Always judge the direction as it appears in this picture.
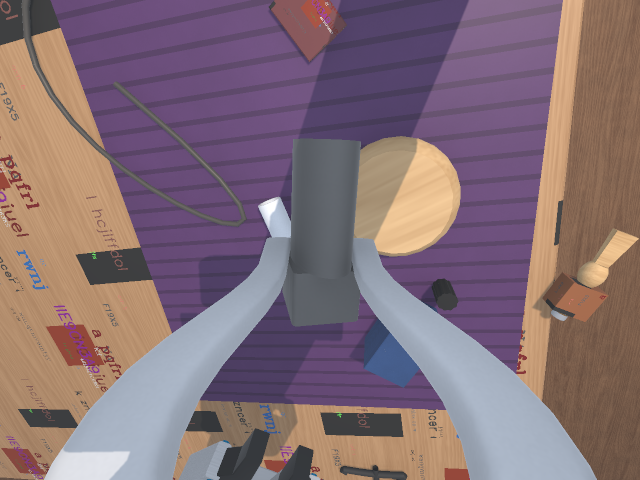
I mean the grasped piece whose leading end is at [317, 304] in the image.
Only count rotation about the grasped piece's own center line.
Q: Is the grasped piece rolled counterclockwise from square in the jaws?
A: Yes
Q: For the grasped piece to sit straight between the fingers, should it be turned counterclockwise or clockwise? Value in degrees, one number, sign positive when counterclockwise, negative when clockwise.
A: -13
